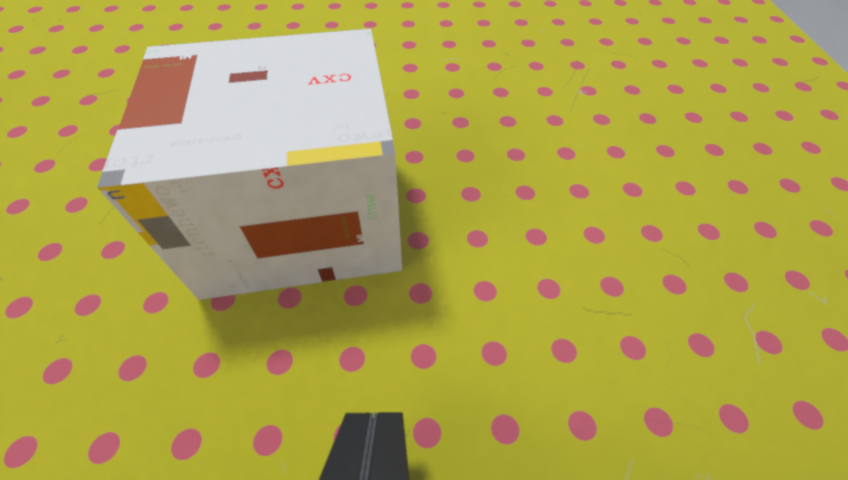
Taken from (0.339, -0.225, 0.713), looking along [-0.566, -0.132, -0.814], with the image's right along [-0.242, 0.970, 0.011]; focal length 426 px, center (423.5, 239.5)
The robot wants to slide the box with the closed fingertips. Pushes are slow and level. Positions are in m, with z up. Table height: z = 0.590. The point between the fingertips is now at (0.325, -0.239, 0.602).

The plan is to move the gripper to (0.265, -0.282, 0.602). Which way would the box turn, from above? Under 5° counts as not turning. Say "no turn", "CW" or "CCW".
no turn

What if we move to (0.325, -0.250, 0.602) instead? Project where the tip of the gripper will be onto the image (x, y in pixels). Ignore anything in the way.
(332, 443)

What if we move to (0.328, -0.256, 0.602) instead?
(303, 450)
